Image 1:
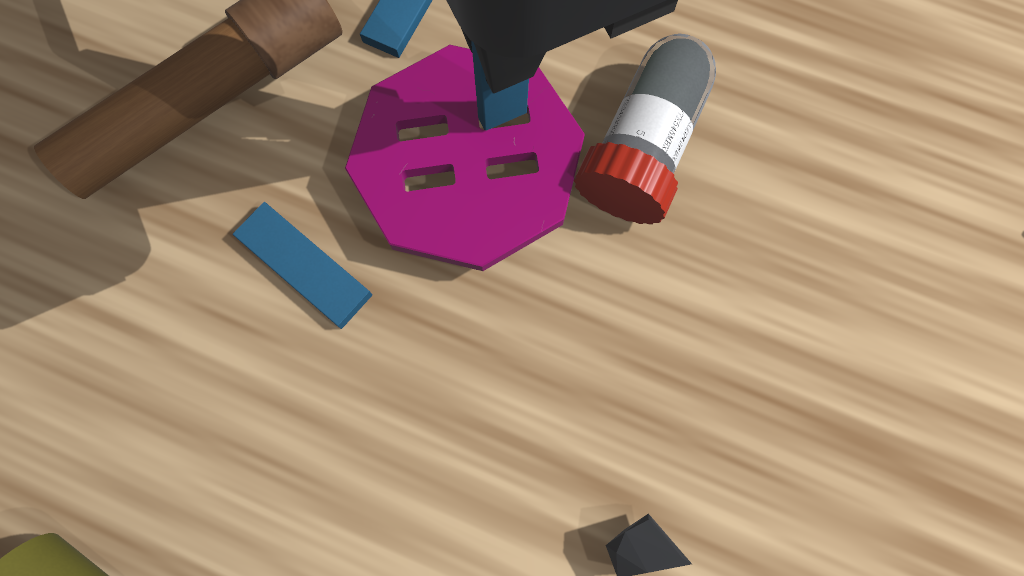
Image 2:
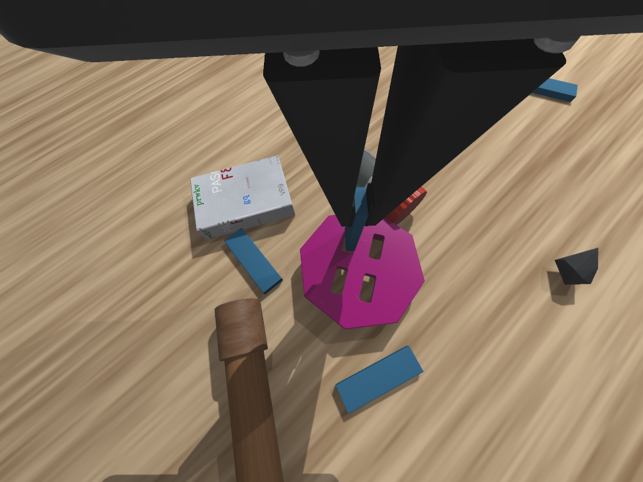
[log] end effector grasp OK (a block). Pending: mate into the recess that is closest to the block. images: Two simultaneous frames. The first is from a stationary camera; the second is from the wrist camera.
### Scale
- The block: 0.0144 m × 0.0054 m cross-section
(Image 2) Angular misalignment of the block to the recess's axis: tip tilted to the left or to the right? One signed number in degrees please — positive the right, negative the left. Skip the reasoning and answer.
-2.3
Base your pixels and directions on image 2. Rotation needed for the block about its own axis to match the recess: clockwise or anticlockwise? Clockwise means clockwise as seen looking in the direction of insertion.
Clockwise
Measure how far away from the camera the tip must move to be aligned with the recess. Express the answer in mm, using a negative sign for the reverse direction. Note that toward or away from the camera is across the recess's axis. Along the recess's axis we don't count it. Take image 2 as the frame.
0.4
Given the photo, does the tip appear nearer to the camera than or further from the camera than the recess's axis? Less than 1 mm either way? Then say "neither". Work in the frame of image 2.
neither
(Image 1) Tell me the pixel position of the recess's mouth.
(504, 116)
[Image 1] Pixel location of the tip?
(502, 114)
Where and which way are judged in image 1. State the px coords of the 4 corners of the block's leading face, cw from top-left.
(477, 116), (519, 98), (527, 112), (484, 131)
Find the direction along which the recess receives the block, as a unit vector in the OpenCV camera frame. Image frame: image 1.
[0.01, 0.23, 0.97]
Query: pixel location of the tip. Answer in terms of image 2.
(349, 239)
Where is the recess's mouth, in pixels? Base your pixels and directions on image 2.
(349, 239)
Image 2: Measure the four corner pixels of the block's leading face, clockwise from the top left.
(344, 228), (353, 228), (355, 251), (345, 251)
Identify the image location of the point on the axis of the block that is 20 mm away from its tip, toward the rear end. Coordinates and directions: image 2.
(353, 225)
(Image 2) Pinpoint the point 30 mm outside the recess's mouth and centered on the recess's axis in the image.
(353, 217)
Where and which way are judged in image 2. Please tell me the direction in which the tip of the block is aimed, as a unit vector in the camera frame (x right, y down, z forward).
[0.00, 0.36, 0.93]
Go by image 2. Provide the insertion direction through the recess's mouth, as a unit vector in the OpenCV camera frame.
[0.04, 0.36, 0.93]
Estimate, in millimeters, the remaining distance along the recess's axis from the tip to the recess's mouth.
1.3 mm
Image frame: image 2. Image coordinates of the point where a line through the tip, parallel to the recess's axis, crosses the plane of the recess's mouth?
(349, 240)
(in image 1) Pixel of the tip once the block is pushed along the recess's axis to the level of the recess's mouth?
(502, 116)
